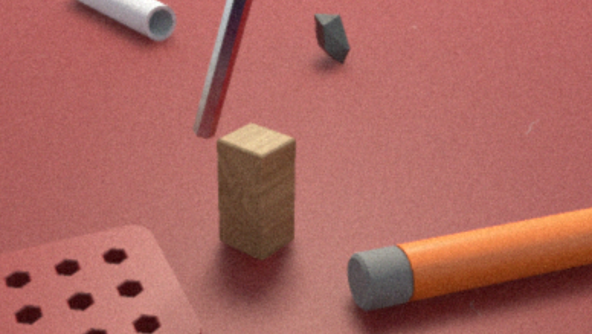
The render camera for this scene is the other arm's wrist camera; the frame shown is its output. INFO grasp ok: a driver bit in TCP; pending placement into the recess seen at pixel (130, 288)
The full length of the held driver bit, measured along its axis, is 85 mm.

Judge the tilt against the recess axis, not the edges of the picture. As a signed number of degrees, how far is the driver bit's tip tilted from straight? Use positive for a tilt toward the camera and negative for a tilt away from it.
+4°
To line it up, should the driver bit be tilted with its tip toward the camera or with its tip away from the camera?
Tilt it 4° with its tip away from the camera.
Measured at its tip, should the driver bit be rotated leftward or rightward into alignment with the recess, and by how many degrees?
Rightward, 13°
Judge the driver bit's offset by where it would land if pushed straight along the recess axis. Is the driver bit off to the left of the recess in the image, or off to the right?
It's off to the right.
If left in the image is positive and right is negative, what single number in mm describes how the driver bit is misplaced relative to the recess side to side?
-20 mm
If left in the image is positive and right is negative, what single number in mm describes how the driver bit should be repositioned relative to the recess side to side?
+20 mm
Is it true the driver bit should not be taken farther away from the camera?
Yes
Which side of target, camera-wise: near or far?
Far.
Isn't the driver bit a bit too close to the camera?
No
